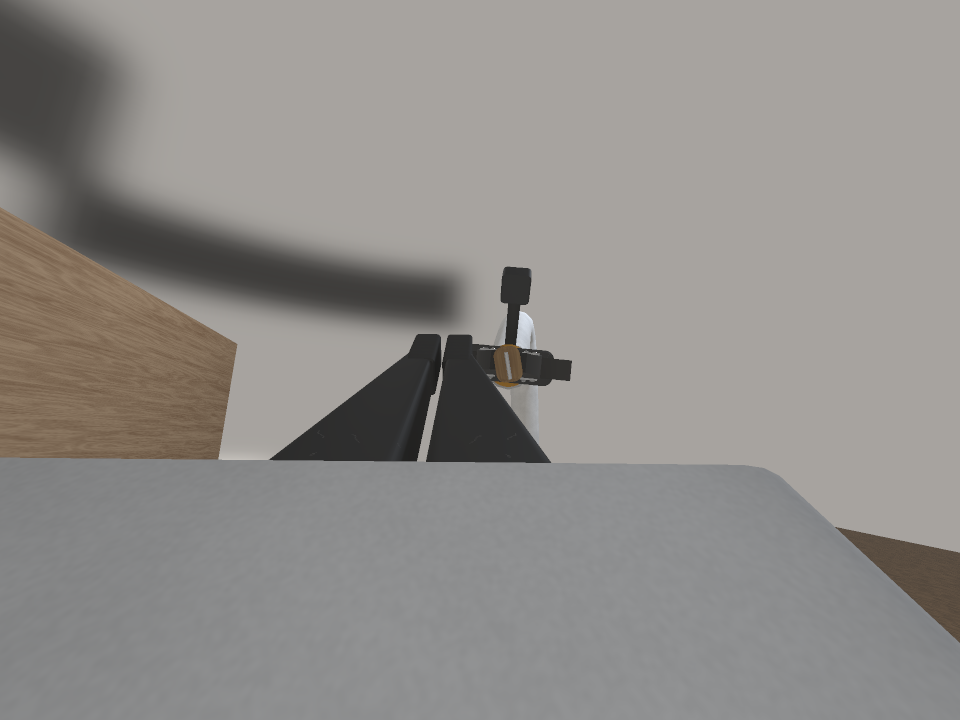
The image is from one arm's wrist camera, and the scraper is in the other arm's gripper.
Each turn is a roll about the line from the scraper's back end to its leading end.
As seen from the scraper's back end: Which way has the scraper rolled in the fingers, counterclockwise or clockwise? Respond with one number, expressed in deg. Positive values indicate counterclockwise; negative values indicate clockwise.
-15
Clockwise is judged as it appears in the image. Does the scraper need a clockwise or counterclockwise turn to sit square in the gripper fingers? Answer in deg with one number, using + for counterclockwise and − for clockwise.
-15
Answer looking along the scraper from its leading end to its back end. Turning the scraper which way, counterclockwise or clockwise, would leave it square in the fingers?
clockwise
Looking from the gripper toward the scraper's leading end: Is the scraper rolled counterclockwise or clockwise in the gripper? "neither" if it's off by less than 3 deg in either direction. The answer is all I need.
clockwise
